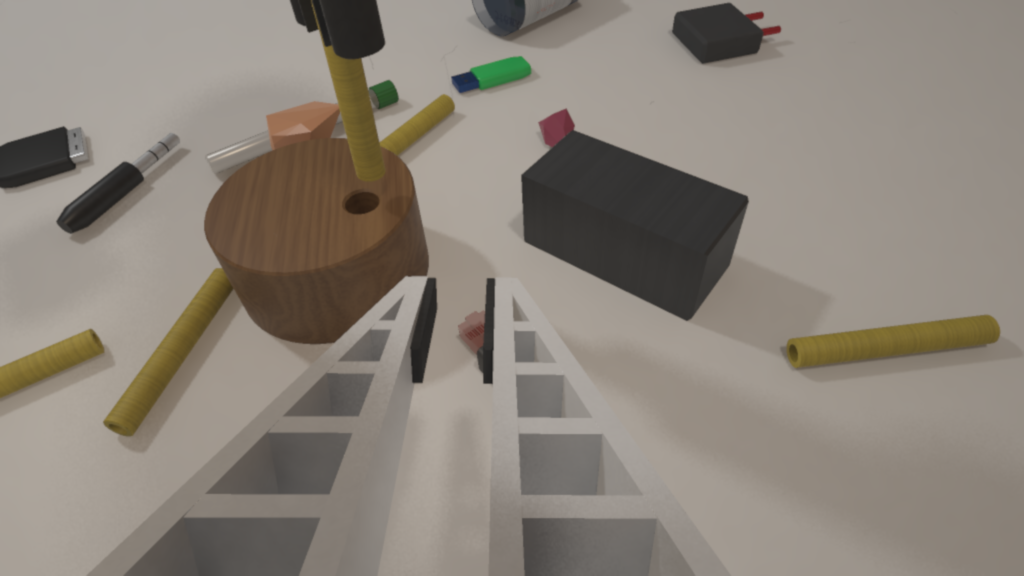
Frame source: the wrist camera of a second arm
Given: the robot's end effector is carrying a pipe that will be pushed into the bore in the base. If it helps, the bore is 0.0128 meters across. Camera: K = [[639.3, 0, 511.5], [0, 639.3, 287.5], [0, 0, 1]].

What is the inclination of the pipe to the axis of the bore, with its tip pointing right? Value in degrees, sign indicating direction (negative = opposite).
-1

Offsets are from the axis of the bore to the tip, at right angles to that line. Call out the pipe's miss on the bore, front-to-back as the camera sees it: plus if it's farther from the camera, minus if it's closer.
+1.1 mm

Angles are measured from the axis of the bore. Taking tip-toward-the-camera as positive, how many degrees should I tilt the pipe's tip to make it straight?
3 degrees

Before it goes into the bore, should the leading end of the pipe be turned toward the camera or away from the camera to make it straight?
toward

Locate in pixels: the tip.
(371, 172)

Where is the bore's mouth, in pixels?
(361, 201)

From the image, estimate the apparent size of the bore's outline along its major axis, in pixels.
35

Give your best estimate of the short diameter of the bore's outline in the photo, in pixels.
22

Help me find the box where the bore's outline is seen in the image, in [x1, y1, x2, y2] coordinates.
[344, 190, 378, 212]

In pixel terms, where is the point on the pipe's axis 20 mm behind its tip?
(360, 125)

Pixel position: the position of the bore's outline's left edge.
(344, 205)

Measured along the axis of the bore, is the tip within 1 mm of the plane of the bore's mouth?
No

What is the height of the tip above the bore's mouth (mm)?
10.9

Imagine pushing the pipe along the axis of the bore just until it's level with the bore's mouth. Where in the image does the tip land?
(377, 195)

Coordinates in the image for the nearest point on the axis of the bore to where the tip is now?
(354, 177)
